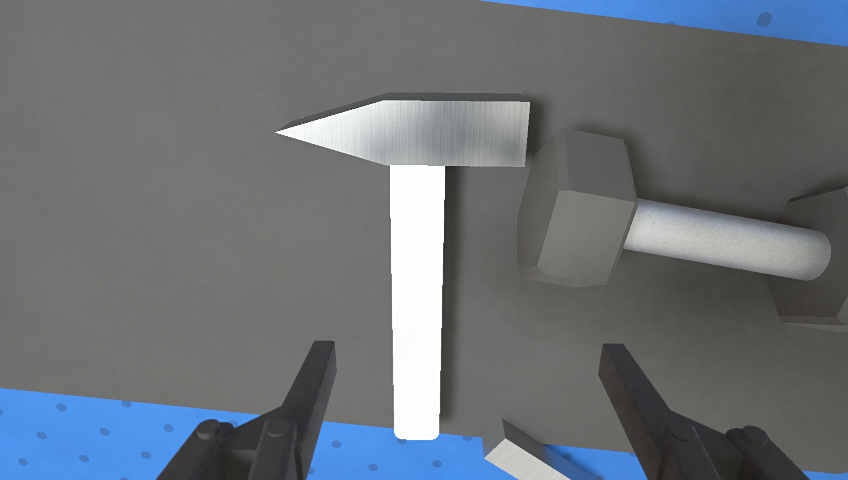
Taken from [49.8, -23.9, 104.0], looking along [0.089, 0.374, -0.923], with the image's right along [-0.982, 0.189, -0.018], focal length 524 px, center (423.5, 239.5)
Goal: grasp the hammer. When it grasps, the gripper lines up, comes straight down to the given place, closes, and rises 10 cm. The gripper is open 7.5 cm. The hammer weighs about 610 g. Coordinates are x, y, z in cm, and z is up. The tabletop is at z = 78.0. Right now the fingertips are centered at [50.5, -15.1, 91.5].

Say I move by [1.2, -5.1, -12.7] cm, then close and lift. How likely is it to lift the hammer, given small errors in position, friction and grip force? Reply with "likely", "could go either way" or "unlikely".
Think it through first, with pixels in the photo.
Open fingertips: [330, 115] and [488, 115]
Their height above the table: 0.8 cm
Way in: a finger hits the hammer at [494, 110].
Answer: unlikely
